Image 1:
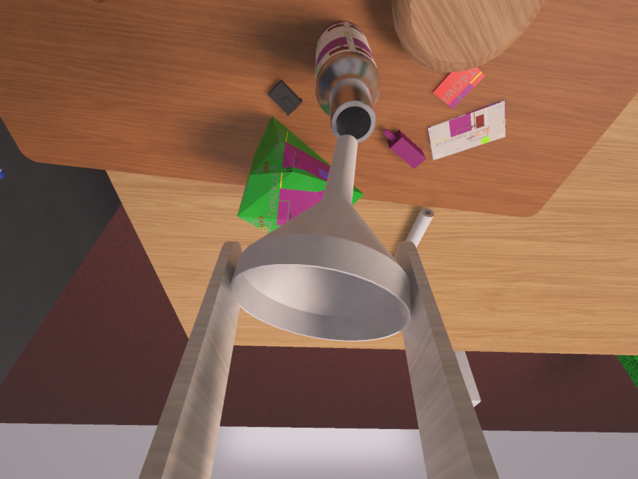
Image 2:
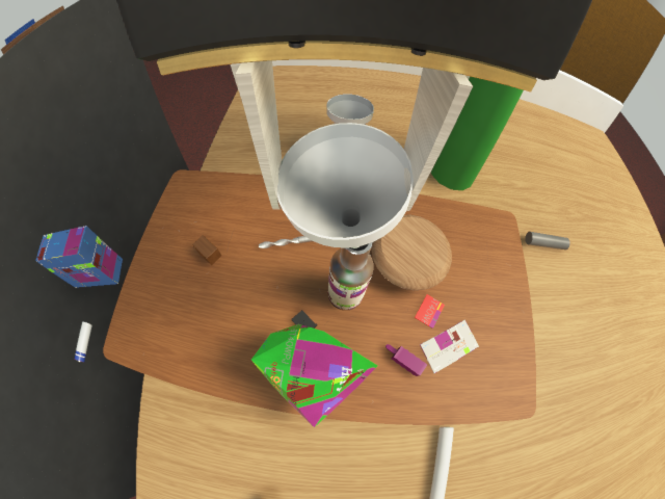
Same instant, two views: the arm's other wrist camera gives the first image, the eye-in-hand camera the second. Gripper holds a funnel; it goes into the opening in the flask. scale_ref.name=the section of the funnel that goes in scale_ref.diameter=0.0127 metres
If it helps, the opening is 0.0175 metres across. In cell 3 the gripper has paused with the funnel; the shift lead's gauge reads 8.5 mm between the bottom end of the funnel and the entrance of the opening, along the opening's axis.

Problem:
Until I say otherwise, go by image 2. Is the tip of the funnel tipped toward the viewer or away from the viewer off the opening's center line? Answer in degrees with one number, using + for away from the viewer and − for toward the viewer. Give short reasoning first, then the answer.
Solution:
Tip at (354, 241)
50 mm back along its center line: (349, 210)
If it were straight, that would be at (363, 197)
The difference has a component of 14.5 px toward the viewer
At about 1.43 px/mm, that's 14.5 / 1.43 = 10.1 mm
Its back end leans asin(10.1 / 50) = 12° that way, so its tip points away from the viewer
Answer: 12

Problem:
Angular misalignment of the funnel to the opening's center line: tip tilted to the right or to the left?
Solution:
right

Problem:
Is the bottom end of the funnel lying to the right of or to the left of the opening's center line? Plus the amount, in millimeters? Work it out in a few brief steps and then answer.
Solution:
Tip at (354, 241), opening at (357, 240)
Gap along the axis ≈ 8.5 mm
Pushed straight in, it lands at (353, 247)
Its miss has a component of 2.5 px to the left
Scale that way ≈ 1.36 px/mm
Offset = 2.5 / 1.36 = 1.8 mm
Answer: 1.8 mm left

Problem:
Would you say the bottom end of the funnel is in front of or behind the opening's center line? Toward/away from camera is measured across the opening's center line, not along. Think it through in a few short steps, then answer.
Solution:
Image 2: tip at (354, 241), opening at (357, 240)
Image 1: tip at (347, 143), opening at (353, 123)
Let g be the gap along the axis, d the offset away from image 2's camera, and s the offset to the right in image 2
s ≈ -1.8 mm
In image 2 it looks -1.1 mm out along the axis: 0.51 g + 0.86 d + 0.01 s = -1.1
In image 1 it looks 8.2 mm out along the axis: 0.45 g - 0.8 d + 0.39 s = 8.2
Solving: g = 8.5 mm, d = -6.3 mm
Answer: in front
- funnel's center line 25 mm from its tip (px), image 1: (340, 179)
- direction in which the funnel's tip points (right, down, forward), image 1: [0.16, -0.82, 0.56]
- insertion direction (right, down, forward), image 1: [0.00, -0.72, 0.70]
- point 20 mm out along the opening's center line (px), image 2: (360, 225)
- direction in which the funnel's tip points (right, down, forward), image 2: [0.13, 0.31, 0.94]
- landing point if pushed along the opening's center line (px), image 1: (346, 134)

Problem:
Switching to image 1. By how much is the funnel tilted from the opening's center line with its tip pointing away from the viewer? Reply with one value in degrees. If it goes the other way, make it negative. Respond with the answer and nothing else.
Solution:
-8

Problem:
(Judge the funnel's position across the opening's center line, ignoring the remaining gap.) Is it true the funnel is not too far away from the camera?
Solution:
No

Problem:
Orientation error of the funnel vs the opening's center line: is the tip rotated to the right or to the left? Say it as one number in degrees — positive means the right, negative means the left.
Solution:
11
